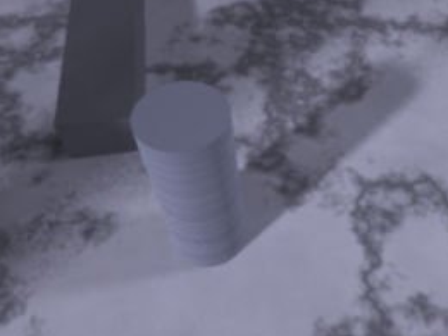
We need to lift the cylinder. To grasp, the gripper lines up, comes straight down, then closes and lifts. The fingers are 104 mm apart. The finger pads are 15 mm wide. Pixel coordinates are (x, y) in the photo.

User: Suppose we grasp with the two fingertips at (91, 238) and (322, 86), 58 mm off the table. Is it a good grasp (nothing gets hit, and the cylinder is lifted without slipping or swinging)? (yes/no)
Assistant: yes
